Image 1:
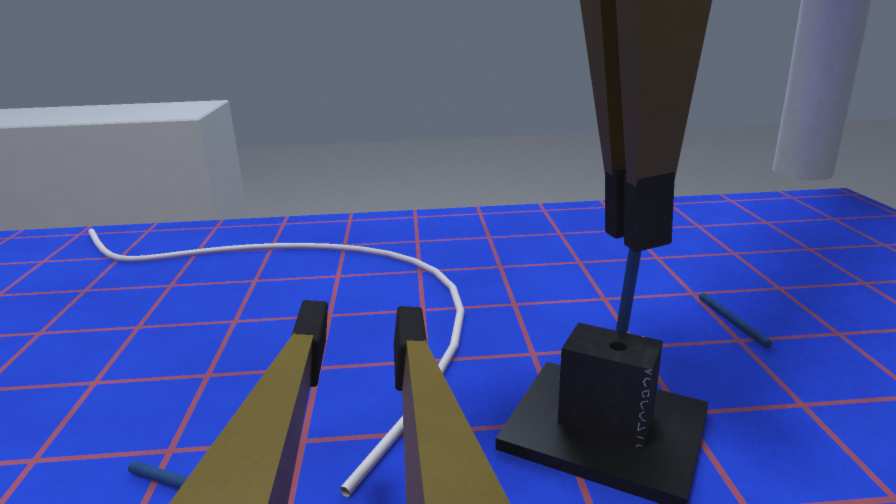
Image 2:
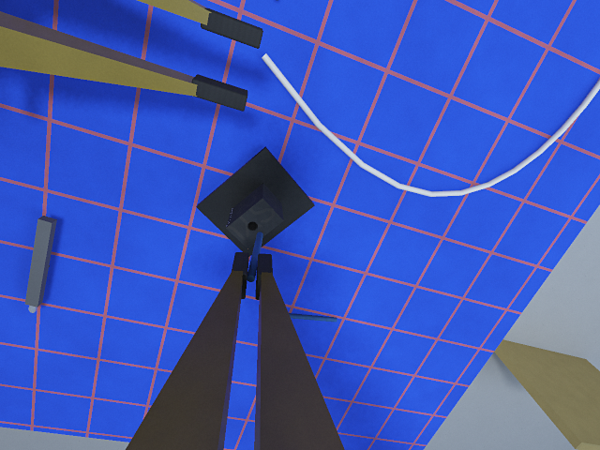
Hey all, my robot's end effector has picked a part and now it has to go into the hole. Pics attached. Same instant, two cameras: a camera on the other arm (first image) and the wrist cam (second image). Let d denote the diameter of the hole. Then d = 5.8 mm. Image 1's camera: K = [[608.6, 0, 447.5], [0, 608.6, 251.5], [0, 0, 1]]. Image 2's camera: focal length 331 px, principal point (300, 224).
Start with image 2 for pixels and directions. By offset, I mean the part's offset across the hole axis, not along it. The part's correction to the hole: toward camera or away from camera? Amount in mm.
Toward camera, 4.1 mm.
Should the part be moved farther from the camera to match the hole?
No
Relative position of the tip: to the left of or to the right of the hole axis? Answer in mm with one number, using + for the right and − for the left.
5.0
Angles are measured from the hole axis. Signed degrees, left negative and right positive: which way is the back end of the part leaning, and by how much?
-4°
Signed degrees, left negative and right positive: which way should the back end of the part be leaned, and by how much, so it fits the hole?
+4°
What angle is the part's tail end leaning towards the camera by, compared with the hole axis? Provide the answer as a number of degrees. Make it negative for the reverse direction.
-1
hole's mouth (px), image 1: (618, 345)
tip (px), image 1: (621, 333)
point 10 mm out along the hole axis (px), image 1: (620, 320)
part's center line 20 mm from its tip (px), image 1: (629, 283)
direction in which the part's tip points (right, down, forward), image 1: [-0.01, 0.89, 0.45]
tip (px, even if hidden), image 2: (260, 233)
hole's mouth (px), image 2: (252, 226)
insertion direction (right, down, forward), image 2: [-0.09, -0.40, 0.91]
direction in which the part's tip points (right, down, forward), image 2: [-0.02, -0.41, 0.91]
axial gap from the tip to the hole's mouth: 1.3 mm
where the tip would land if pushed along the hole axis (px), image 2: (260, 232)
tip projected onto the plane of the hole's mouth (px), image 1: (621, 336)
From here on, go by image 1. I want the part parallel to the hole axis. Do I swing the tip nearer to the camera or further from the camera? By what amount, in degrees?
3 degrees nearer
